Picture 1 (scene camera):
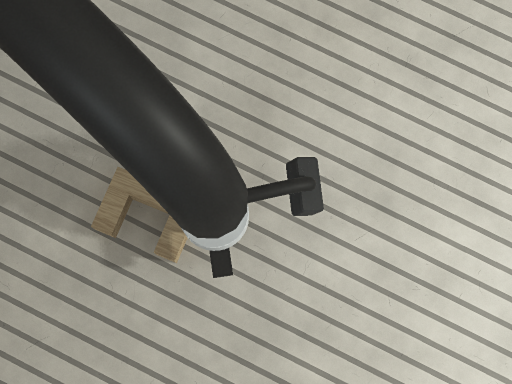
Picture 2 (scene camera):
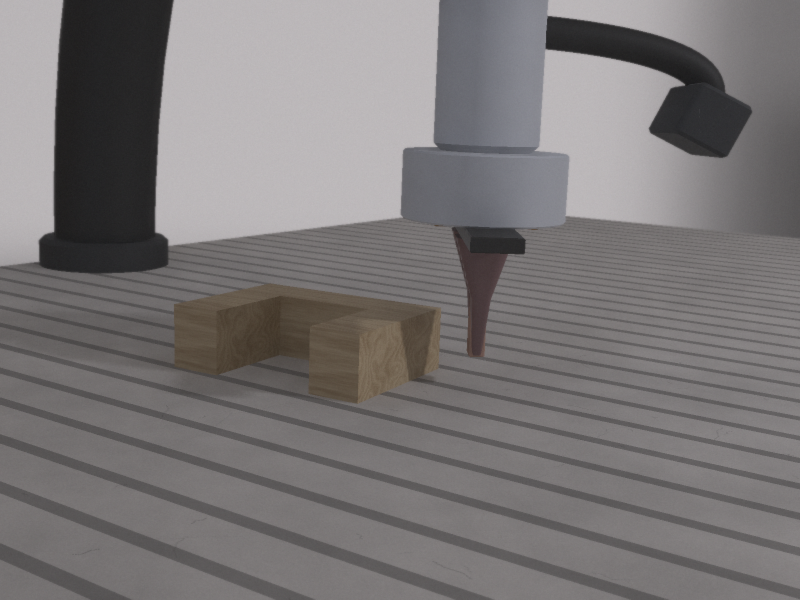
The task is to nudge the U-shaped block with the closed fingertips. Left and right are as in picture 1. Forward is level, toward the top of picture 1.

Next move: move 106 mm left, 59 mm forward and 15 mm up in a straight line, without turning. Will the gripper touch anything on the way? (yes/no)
yes
